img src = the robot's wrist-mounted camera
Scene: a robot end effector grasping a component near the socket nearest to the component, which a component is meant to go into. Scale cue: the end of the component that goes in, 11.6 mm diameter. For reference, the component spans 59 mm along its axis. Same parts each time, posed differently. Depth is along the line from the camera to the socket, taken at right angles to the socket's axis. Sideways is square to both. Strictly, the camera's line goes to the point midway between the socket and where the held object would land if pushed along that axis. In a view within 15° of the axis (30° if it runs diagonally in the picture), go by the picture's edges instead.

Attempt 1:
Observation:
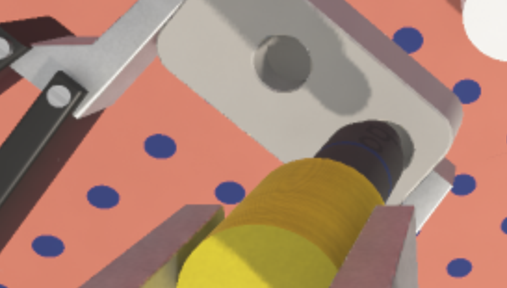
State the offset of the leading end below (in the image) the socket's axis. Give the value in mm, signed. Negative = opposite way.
-3.9
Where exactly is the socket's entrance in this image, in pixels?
(384, 148)

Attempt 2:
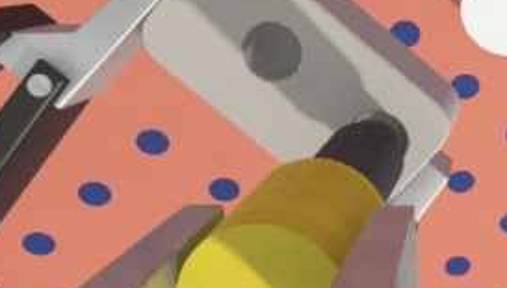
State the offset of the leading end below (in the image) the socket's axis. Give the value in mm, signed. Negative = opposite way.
0.0
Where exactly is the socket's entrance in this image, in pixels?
(377, 140)

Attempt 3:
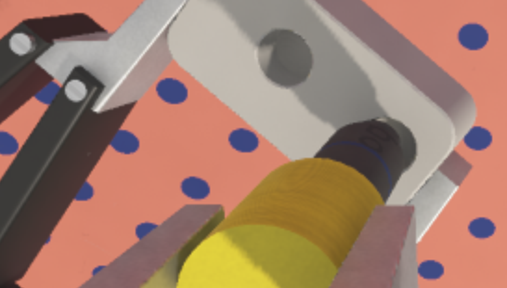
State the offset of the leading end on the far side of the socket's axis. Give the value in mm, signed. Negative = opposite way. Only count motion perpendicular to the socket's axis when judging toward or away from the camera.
0.5
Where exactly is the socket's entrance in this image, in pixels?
(387, 146)
